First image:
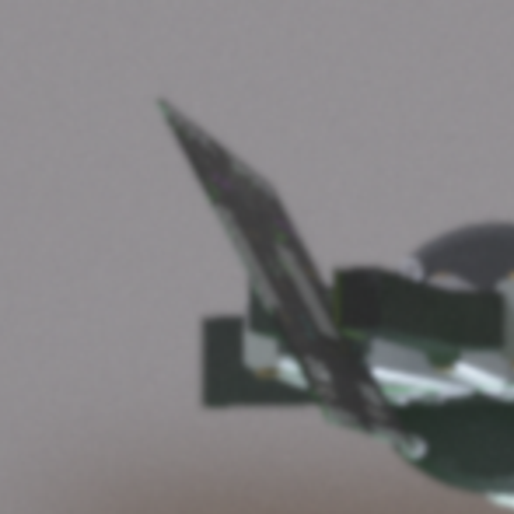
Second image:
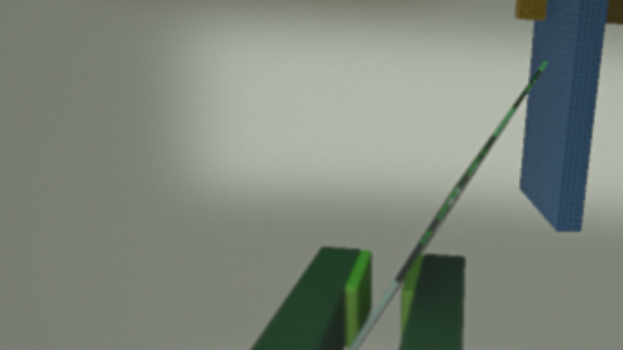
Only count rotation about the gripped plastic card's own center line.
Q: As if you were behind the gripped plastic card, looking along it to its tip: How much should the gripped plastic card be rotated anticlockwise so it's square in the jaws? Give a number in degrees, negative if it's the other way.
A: 28

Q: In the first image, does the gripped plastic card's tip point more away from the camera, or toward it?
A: Toward

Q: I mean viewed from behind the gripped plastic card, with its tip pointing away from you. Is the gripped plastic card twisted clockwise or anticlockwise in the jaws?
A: Clockwise

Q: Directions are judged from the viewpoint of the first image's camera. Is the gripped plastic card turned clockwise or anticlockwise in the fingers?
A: Anticlockwise
